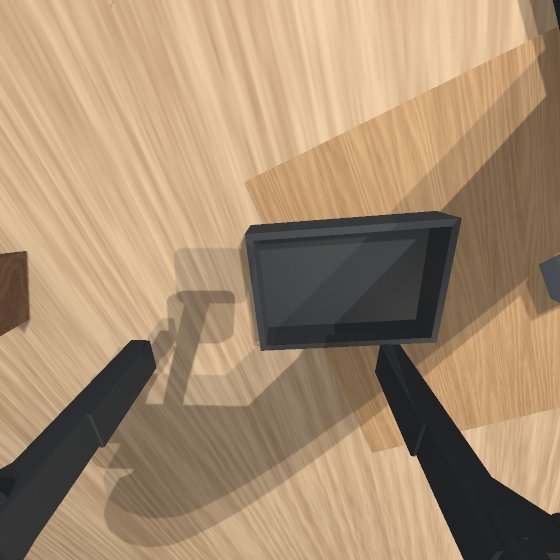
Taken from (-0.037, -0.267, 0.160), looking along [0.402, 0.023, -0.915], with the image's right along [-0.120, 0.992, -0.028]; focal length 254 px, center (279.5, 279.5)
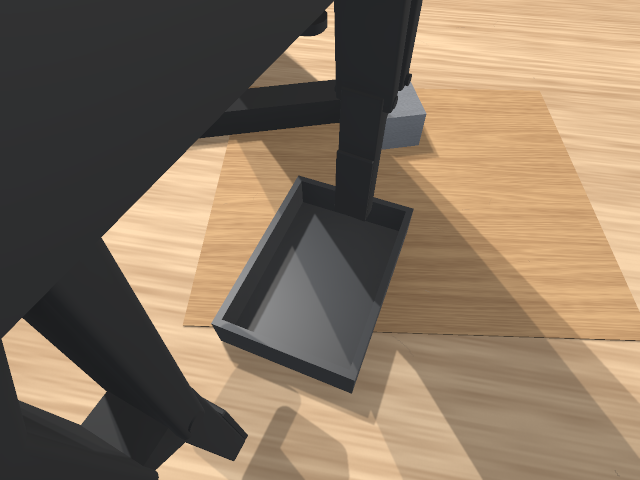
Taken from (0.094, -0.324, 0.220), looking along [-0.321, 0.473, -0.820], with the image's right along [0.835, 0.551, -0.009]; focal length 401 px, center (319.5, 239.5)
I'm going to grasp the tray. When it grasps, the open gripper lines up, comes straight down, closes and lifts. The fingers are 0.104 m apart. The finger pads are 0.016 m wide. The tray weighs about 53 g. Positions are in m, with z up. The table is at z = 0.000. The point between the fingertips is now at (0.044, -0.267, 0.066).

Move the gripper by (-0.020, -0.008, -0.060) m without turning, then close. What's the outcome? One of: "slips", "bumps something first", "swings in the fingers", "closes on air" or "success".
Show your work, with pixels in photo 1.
Open fingertips: (183, 267) and (343, 268)
Their height above the table: 0.007 m
Way in: clear.
The fingers overlap it by 0.018 m from their tips.
Width at the pads: 0.004 m
Once gripped, the pads press on it head-on.
Weight: about 53 g
Center of mass: (343, 281), 0.056 m horizontally from the middle of where it's gripped
The pads can hold that.
Answer: success

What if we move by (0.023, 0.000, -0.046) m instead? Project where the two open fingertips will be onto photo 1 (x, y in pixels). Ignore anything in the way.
(189, 335) and (345, 338)

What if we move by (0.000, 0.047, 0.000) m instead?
(253, 365) and (476, 369)

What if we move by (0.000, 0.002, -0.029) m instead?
(181, 321) and (364, 323)

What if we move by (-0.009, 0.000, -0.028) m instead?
(177, 307) and (364, 309)
